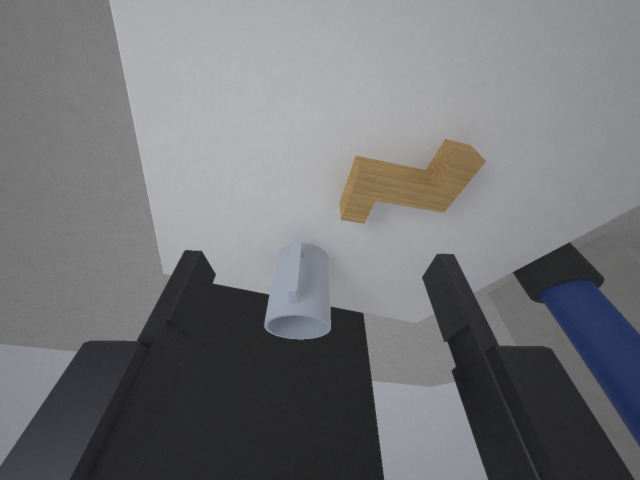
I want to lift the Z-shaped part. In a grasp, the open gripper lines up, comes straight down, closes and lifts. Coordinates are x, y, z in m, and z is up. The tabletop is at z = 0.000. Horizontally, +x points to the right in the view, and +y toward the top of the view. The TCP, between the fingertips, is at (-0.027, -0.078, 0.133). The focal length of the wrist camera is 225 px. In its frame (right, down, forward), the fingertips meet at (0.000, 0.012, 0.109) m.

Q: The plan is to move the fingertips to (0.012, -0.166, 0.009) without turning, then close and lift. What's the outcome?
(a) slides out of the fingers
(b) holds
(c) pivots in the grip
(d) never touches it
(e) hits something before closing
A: d
